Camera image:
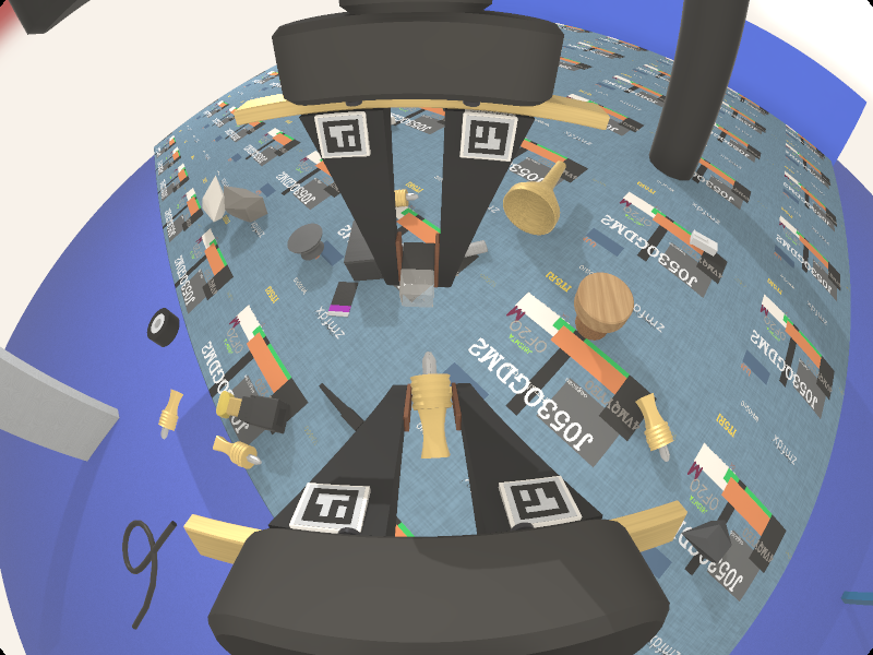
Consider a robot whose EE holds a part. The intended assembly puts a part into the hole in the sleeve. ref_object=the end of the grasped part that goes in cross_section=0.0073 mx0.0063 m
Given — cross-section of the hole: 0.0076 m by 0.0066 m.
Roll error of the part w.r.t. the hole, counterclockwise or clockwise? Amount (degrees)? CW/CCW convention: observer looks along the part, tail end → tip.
Unclear from this view: somewhere between 7° clockwise and 26° counterclockwise. I'd look again from closer, or from another side.
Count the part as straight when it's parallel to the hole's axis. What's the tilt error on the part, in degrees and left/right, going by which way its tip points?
6° left
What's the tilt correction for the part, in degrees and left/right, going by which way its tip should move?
6° right
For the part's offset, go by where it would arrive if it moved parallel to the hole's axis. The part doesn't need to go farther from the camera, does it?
No, it doesn't.
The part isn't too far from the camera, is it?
Yes, it is.
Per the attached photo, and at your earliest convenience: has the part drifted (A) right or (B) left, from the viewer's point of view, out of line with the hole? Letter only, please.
A
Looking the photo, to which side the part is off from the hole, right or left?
Right
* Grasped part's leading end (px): (428,352)
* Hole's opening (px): (416,301)
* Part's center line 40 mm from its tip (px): (434,440)
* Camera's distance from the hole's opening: 15.8 cm
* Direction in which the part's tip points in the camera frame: [-0.07, -0.96, 0.27]
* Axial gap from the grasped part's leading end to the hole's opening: 23.4 mm
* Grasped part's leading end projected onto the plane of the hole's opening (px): (430,304)
